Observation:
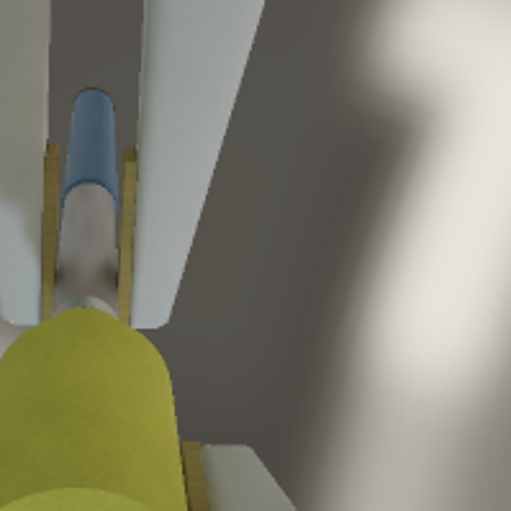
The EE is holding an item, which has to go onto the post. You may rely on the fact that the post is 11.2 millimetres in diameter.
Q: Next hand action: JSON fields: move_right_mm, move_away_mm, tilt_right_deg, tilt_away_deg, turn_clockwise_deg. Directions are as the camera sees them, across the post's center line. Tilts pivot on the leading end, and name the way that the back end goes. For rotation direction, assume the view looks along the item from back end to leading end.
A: {"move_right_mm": 0.0, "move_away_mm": 0.0, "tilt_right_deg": 0, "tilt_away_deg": 0, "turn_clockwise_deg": 0}
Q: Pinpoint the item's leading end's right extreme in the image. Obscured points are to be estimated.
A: (132, 352)
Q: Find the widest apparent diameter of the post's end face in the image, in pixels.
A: 54 px
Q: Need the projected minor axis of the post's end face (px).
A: 48 px
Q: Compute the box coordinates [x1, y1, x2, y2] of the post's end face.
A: [57, 306, 111, 354]
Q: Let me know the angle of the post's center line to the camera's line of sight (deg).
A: 25°
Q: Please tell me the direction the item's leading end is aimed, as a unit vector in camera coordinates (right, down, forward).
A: [-0.09, -0.36, 0.93]
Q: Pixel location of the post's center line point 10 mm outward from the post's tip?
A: (83, 358)
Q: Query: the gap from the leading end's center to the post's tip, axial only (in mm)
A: 7.5 mm
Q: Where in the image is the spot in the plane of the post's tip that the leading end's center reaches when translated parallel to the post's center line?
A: (84, 330)
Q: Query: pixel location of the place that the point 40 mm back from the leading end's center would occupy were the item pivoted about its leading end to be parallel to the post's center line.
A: (77, 498)
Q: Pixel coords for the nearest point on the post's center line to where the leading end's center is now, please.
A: (83, 351)
